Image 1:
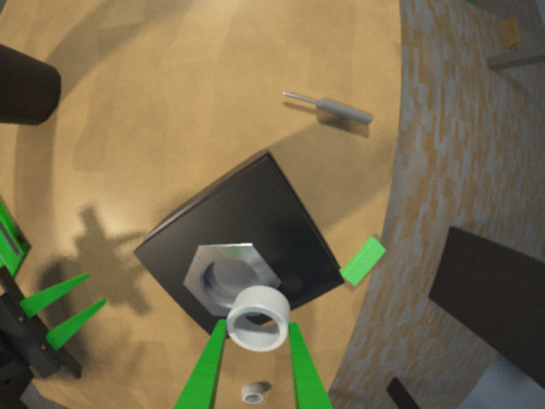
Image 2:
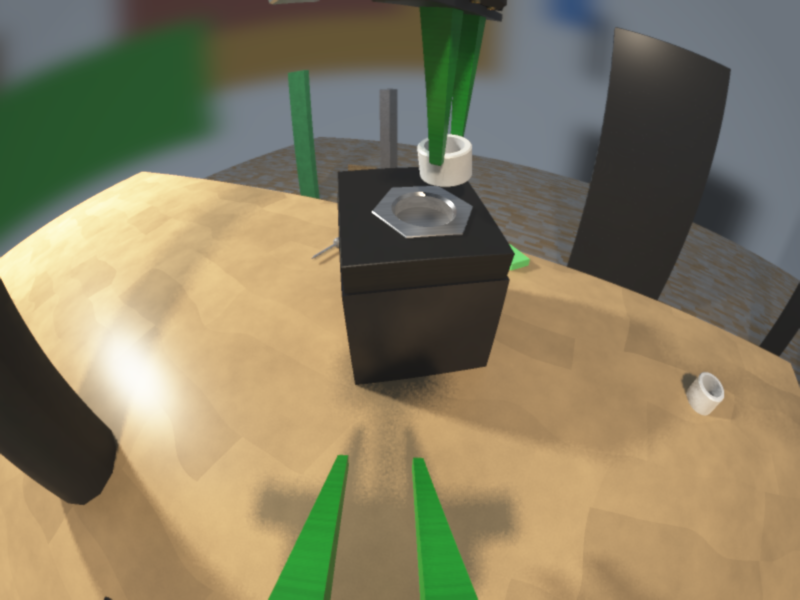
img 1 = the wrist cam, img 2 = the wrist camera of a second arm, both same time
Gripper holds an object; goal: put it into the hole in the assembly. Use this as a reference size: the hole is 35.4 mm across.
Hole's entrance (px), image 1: x=230, y=284
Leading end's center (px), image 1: x=262, y=309
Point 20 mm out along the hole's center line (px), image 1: x=225, y=304
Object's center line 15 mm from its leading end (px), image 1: x=257, y=325
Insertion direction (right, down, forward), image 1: [-0.02, -0.28, 0.96]
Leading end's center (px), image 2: x=446, y=172
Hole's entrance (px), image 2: x=424, y=208
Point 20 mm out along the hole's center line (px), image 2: x=426, y=178
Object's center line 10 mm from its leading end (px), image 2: x=445, y=158
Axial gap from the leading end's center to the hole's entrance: 16.7 mm
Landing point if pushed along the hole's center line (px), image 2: x=443, y=195
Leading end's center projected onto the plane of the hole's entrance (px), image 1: x=262, y=292
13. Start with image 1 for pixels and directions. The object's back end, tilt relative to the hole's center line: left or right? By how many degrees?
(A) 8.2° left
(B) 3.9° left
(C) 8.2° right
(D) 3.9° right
A
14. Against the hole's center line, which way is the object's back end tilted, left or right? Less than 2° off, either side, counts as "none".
Left
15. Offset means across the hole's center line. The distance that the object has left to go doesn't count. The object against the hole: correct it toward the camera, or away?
toward the camera
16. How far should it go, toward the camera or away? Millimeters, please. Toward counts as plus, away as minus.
+2.8 mm
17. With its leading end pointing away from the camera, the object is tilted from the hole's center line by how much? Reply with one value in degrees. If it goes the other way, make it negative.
+5.6
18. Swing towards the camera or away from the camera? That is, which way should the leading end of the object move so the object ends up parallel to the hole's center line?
Towards
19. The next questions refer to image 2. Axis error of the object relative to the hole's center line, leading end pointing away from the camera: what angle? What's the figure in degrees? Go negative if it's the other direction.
+5.3
